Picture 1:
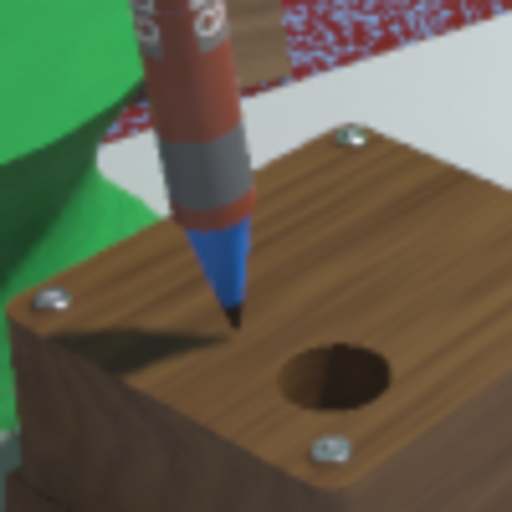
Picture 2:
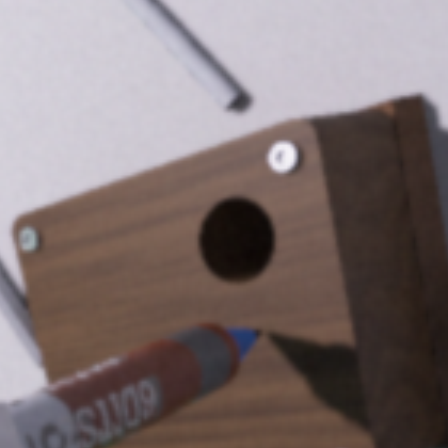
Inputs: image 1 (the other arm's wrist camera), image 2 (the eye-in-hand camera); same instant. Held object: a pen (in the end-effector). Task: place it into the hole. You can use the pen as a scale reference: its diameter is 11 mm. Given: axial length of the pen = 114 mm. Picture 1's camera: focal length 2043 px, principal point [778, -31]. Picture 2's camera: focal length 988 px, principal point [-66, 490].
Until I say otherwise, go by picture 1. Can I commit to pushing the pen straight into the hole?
No. Tilt the pen's rear end 6 degrees to the right and 4 degrees further from the camera, pivoting on its leading end. Shift the pen 12.6 mm to the right and 10.5 mm nearer to the camera. Then push it straight in.
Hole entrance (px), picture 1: [335, 377]
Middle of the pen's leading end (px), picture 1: [236, 327]
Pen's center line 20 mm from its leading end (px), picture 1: [214, 209]
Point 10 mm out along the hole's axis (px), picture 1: [333, 314]
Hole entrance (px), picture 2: [235, 240]
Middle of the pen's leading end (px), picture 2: [258, 332]
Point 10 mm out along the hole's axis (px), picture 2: [204, 249]
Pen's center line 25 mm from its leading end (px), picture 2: [195, 362]
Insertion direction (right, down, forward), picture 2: [0.72, -0.30, 0.62]
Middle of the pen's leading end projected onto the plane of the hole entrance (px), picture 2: [264, 330]
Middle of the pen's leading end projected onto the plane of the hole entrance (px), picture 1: [236, 338]
